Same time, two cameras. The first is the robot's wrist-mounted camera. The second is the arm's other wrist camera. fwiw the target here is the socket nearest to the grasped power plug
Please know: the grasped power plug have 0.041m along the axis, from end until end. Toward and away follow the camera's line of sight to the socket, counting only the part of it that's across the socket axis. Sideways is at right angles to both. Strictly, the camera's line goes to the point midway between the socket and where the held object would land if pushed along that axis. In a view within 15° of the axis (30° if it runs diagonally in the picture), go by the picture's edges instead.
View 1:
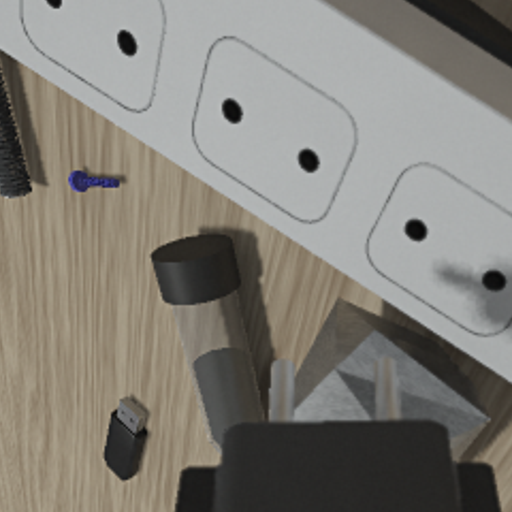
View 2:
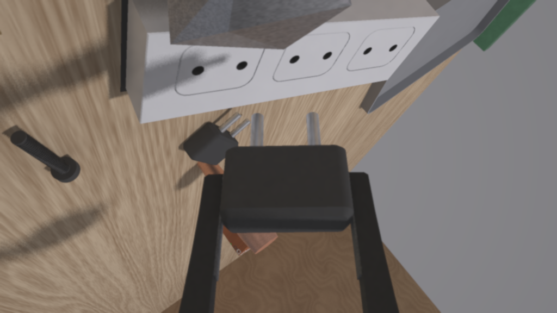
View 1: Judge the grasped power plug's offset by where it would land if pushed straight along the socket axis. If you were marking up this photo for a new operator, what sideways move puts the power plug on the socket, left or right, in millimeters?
Right, 6.6 mm
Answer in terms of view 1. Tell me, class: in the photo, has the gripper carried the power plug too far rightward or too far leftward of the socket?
It has carried it too far leftward.
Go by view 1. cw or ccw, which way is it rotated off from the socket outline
ccw
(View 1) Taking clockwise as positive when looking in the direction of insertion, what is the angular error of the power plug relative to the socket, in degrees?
-21°
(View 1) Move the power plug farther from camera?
No
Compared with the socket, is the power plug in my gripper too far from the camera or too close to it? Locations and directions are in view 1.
It's too far from the camera.
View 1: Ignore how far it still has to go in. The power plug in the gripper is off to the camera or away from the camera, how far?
Away from the camera, 11.5 mm.
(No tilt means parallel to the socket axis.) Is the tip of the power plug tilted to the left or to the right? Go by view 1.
The tip is tilted to the left.
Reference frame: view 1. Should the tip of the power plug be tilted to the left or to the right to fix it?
The tip should be tilted to the right.
